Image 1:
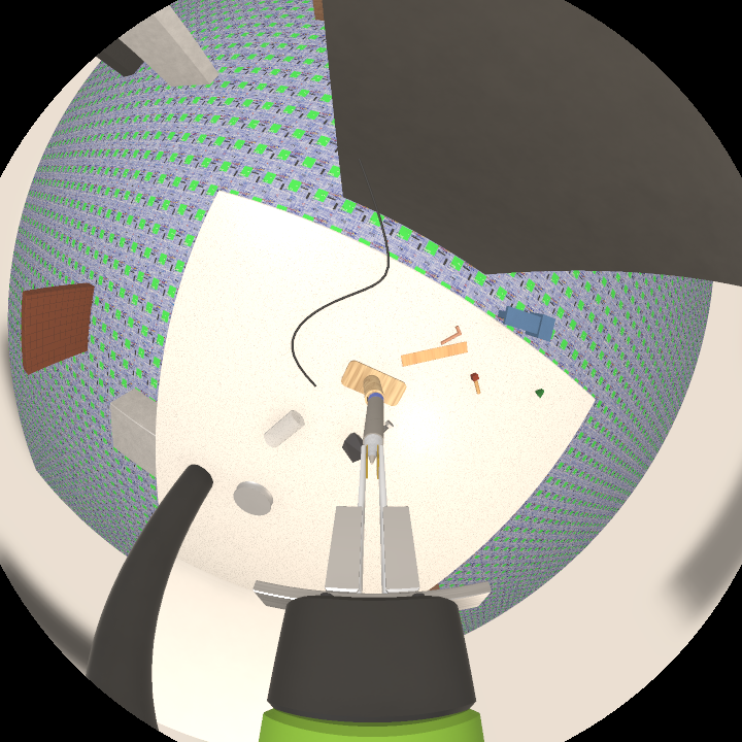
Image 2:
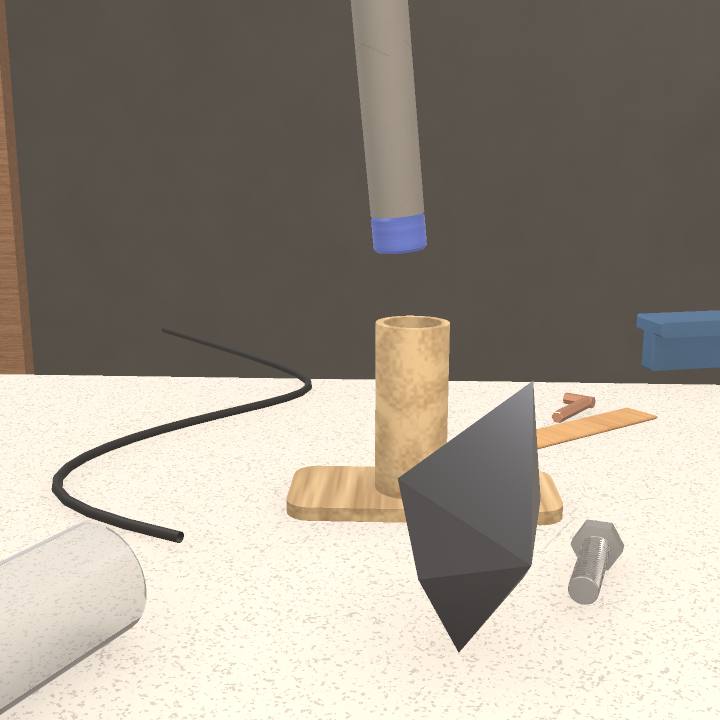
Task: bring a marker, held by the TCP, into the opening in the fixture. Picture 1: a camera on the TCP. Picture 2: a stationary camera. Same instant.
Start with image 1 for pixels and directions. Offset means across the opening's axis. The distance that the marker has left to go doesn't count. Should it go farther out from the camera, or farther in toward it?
Farther out from the camera, 8.9 mm.
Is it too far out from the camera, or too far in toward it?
Too far in toward the camera, 8.9 mm.
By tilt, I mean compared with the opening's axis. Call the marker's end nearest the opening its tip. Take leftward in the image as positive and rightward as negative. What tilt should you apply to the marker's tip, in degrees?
6°
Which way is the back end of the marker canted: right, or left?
It's canted left.
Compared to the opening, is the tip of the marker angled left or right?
Right.
